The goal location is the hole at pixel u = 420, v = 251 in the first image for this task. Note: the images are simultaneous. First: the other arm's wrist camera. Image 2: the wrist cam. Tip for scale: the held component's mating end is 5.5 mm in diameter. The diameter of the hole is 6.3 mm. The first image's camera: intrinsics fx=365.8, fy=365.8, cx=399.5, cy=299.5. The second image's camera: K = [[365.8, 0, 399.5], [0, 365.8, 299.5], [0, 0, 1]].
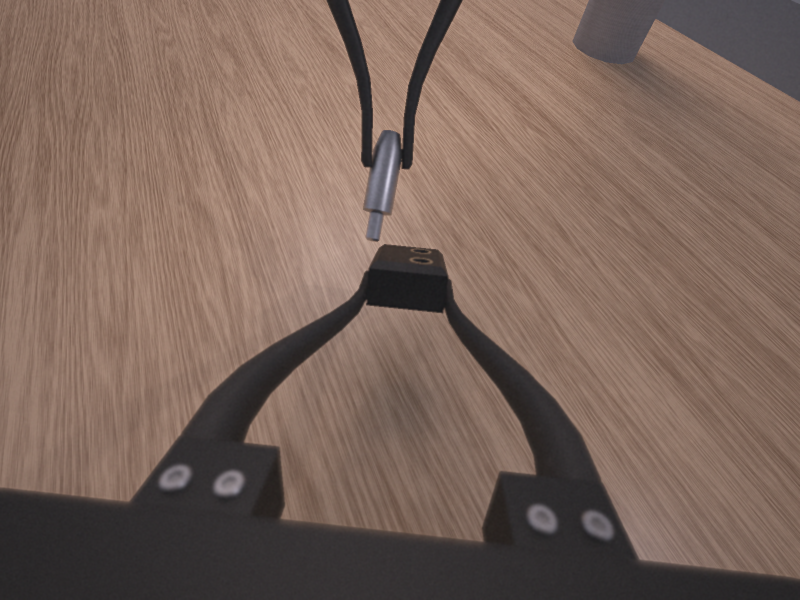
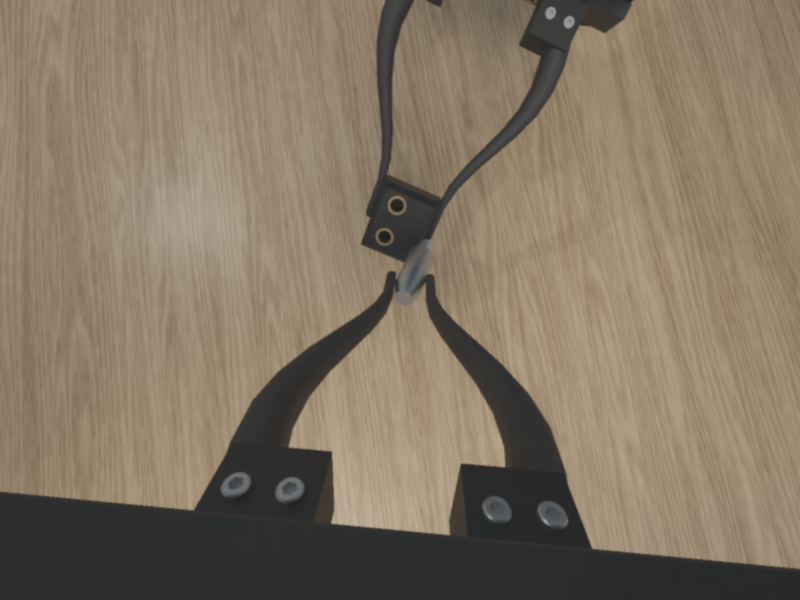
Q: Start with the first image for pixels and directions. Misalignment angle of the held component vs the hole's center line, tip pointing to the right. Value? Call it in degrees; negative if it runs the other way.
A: -5
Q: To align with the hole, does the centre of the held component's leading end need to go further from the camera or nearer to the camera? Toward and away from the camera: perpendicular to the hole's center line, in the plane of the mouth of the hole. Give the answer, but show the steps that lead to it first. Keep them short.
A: The first image: tip at (372, 240), hole at (420, 251)
The second image: tip at (426, 243), hole at (384, 237)
Let g be the gap along the axis, d the offset away from the first image's camera, and s the offset to the right in the first image
s ≈ -19.2 mm
In the first image it looks 1.9 mm out along the axis: 0.98 g + 0.21 d + 0.01 s = 1.9
In the second image it looks -5.6 mm out along the axis: 0.32 g + 0.94 d + 0.09 s = -5.6
Solving: g = 3.3 mm, d = -5.2 mm
Answer: Further
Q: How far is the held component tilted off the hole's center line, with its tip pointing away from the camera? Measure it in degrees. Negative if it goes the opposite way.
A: -16
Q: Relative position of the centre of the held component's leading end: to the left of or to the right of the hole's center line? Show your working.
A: Tip at (372, 240), hole at (420, 251)
Gap along the axis ≈ 3.3 mm
Pushed straight in, it lands at (371, 249)
Its miss has a component of 49.3 px to the left
Scale that way ≈ 2.57 px/mm
Offset = 49.3 / 2.57 = 19.2 mm
Answer: Left
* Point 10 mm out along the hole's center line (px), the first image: (423, 225)
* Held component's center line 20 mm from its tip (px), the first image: (381, 188)
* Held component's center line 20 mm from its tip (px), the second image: (416, 268)
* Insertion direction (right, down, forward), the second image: [0.10, -0.44, 0.89]
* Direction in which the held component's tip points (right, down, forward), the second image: [0.27, -0.63, 0.73]
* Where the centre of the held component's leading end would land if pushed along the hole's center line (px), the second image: (427, 241)
